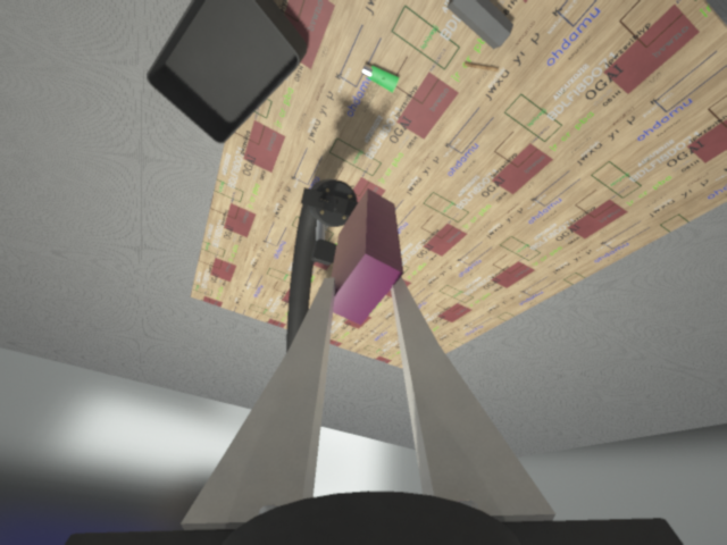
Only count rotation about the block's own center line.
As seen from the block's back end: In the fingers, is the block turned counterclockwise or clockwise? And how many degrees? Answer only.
32° clockwise

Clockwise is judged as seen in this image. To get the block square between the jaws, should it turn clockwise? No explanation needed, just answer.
no

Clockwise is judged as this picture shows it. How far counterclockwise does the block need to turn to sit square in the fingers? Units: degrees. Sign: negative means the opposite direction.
32
